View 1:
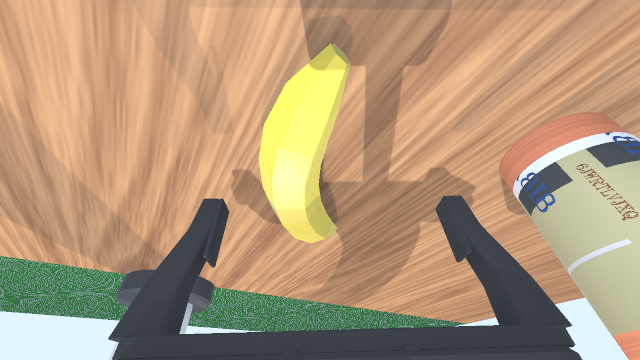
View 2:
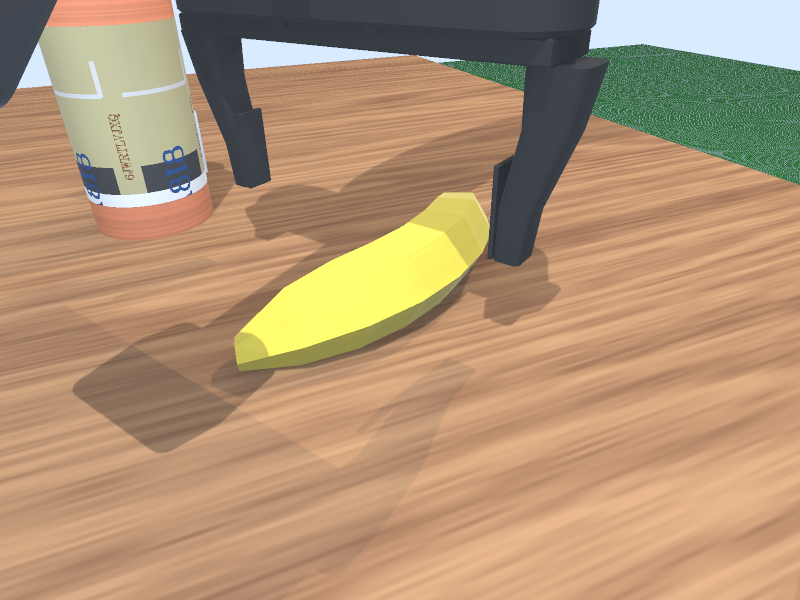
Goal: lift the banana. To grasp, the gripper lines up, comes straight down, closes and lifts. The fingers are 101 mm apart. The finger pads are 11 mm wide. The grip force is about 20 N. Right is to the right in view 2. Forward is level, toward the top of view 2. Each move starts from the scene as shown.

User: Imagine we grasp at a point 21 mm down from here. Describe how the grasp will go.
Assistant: It's held firmly, and lifts cleanly.

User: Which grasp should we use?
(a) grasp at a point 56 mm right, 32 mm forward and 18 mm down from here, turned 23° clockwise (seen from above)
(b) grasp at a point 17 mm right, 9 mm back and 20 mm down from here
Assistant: (b)

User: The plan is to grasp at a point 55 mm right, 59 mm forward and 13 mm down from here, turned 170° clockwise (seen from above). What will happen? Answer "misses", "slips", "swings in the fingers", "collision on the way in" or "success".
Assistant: misses

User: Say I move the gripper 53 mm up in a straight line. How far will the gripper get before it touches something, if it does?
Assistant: All the way

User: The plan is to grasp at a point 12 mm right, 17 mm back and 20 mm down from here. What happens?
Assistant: It's held firmly, and lifts cleanly.

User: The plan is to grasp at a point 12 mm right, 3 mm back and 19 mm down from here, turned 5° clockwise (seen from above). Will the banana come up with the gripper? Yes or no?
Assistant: Yes

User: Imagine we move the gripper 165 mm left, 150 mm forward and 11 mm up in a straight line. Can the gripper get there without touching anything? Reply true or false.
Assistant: false

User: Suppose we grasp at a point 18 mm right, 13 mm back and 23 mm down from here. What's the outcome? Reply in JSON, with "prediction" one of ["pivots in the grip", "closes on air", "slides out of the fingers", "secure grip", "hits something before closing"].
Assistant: {"prediction": "secure grip"}

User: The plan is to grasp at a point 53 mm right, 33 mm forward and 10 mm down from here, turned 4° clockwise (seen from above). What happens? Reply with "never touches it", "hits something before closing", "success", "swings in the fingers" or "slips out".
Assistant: slips out

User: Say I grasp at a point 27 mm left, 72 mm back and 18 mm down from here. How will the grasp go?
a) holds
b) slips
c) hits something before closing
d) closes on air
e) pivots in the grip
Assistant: d

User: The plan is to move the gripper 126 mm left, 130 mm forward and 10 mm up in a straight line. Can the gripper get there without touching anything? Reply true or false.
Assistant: false
